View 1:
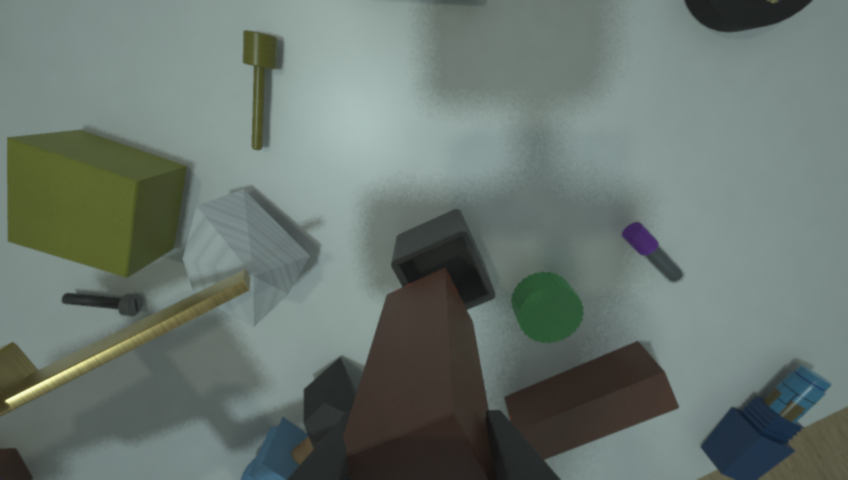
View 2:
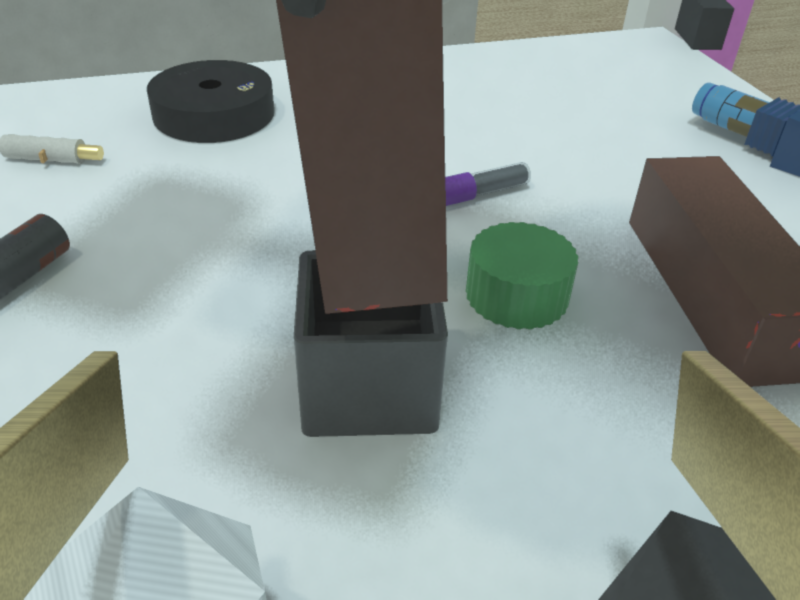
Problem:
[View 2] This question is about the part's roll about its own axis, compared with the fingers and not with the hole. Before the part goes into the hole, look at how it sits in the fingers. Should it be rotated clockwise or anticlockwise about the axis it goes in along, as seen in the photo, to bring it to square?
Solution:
It should be rotated clockwise.
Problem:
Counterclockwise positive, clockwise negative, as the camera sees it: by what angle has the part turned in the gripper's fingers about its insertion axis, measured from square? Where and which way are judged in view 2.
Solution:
26.7°
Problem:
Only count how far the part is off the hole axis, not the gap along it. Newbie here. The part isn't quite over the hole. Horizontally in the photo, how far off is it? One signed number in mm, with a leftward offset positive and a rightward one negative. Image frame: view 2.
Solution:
-3.0 mm
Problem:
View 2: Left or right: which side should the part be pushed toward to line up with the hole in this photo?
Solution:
left
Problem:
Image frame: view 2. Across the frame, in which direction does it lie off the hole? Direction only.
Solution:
right
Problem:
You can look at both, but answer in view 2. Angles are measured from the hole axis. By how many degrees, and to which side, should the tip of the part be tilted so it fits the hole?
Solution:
4.9° to the left
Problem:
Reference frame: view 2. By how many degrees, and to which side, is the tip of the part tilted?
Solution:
4.9° to the right
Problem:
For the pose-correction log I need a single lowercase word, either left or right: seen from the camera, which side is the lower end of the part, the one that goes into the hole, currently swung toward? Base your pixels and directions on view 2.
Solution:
right
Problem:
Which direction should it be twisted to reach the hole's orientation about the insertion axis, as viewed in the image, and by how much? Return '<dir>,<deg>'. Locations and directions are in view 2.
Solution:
clockwise,1.5
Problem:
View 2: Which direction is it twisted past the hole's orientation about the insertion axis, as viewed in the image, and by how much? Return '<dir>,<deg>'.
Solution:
counterclockwise,1.5
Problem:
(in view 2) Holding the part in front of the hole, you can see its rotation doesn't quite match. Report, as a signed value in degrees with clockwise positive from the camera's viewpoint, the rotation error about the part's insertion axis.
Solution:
-1.5 degrees
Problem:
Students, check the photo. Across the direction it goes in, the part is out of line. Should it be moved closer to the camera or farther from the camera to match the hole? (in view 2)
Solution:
Farther
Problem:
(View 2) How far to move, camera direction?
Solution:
7.9 mm away from the camera.
